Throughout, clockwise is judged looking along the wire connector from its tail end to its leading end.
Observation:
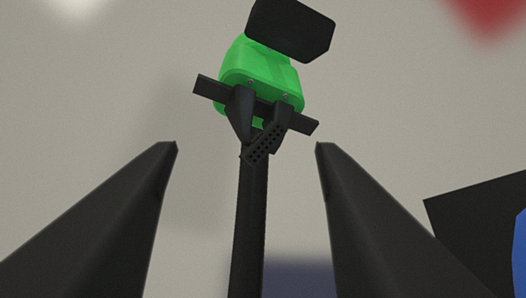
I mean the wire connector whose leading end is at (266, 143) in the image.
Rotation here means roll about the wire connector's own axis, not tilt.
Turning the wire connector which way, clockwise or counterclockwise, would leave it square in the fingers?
clockwise
